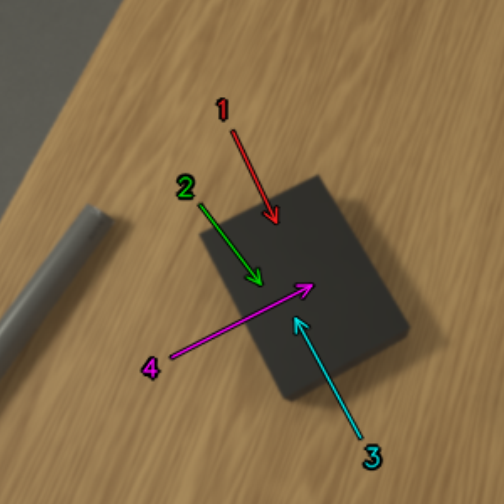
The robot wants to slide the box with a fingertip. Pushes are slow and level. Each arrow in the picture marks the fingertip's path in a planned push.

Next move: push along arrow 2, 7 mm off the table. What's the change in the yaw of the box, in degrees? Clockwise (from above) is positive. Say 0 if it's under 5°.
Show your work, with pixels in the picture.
The push goes from (200, 205) to (260, 283).
In the picture, it goes mostly down.
The center of mass is at (305, 287).
The push's line passes left of the center of mass.
Pushing down, left of the center of mass, turns it counterclockwise.
Answer: -17
